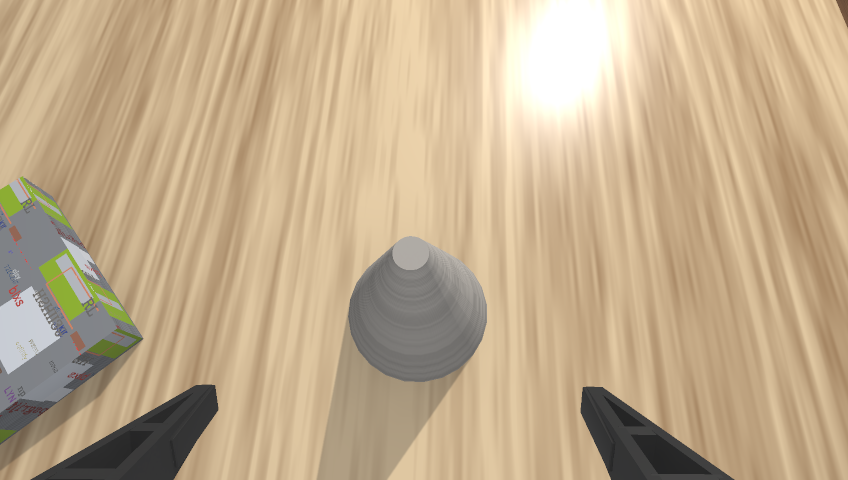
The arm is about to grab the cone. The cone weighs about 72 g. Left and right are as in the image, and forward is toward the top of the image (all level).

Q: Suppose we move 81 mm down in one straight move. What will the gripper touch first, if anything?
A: The table

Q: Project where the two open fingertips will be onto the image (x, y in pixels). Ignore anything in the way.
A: [295, 418] and [527, 420]

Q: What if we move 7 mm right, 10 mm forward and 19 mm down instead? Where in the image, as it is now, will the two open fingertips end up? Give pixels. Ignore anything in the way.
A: [268, 371] and [582, 373]

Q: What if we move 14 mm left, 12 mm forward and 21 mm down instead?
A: [208, 366] and [514, 367]

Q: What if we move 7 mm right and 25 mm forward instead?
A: [257, 306] and [595, 306]

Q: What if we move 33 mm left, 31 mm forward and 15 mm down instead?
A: [153, 304] and [454, 304]

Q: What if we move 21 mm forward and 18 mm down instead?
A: [251, 337] and [556, 338]

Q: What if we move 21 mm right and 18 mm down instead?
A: [309, 403] and [635, 405]

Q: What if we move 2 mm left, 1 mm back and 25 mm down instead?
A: [243, 410] and [554, 412]
